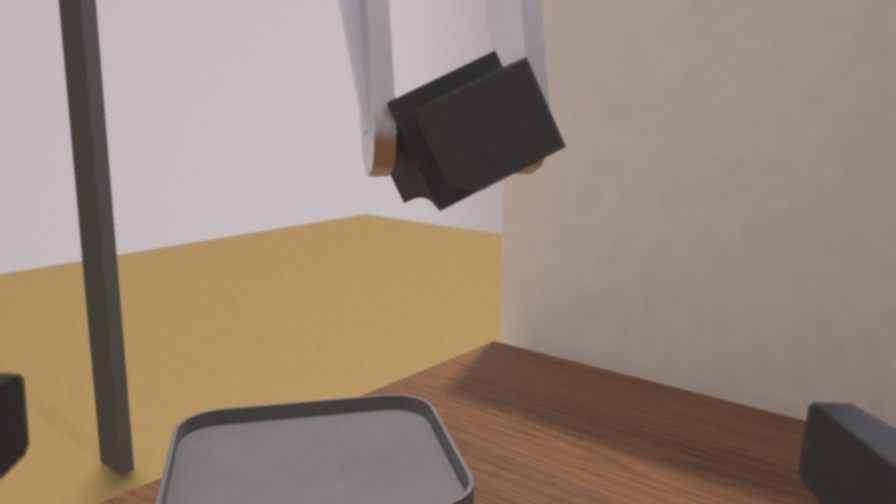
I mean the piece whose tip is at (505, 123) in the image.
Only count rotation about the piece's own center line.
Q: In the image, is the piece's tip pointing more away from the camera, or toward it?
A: Toward
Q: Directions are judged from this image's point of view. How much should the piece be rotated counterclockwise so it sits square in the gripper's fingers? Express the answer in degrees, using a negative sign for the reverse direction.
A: -25
